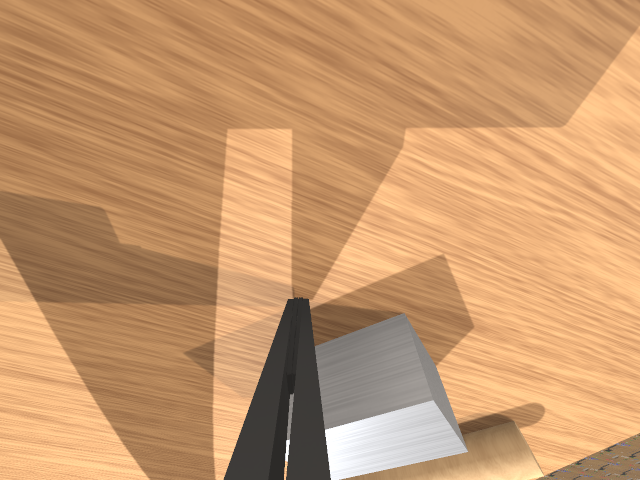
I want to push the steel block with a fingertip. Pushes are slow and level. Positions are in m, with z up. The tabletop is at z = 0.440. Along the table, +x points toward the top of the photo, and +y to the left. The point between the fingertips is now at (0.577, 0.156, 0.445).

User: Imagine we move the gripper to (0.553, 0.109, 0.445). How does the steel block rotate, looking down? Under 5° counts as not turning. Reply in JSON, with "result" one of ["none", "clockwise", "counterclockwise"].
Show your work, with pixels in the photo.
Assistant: The push goes from (299, 307) to (393, 341).
In the photo, it goes mostly right.
The center of mass is at (361, 401). Projected to the push's height, it's at (357, 372).
The push's line passes above the center of mass.
Pushing right, above the center of mass, turns it clockwise.
Answer: {"result": "clockwise"}

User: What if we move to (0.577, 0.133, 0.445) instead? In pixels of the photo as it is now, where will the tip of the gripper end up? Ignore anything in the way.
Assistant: (348, 307)

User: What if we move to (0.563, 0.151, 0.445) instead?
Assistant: (310, 326)
